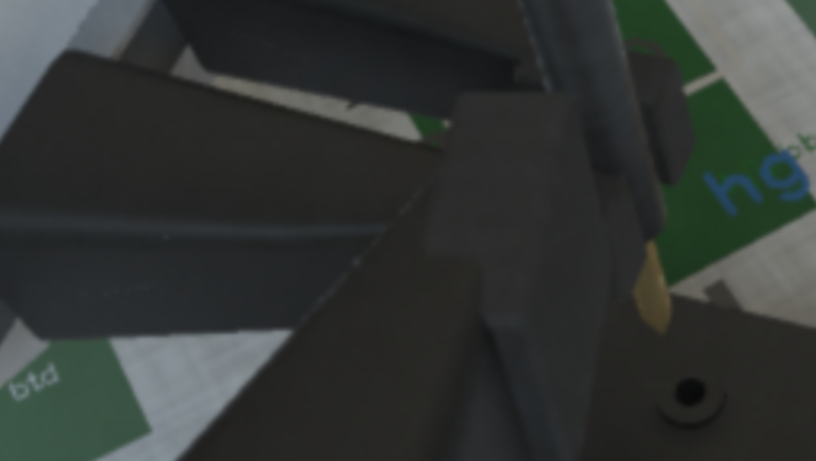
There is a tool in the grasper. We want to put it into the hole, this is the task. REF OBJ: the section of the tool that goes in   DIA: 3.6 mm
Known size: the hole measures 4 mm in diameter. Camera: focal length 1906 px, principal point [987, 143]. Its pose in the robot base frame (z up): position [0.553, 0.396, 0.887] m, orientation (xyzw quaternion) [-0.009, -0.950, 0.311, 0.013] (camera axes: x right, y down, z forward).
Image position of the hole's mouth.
[690, 392]
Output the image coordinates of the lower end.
[662, 332]
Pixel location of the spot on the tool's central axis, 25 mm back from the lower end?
[630, 222]
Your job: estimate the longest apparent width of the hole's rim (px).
33
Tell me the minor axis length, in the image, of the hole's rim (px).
28
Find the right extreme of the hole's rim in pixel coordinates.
[706, 388]
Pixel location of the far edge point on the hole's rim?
[687, 378]
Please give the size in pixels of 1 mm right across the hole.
8.2
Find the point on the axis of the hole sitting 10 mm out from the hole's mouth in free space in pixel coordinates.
[681, 351]
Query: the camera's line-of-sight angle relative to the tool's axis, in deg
29
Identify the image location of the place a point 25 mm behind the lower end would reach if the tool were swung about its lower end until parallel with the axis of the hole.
[634, 213]
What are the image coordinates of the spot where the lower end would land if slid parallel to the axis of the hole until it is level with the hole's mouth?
[675, 387]
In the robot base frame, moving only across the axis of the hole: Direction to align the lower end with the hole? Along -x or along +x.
-x
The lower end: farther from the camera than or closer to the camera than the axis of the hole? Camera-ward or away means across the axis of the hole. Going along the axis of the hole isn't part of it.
farther
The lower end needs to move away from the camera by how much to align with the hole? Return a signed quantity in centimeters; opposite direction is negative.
-0.1
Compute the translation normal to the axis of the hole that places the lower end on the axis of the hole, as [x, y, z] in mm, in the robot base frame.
[-1.9, 0.7, 0.0]
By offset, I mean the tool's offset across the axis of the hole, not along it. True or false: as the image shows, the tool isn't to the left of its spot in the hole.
False
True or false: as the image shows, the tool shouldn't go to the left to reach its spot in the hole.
True
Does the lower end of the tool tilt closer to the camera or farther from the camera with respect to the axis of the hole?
farther
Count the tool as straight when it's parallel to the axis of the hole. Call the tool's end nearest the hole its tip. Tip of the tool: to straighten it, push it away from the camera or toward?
Toward
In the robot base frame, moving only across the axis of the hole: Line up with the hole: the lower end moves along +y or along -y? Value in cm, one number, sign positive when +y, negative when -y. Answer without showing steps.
0.1
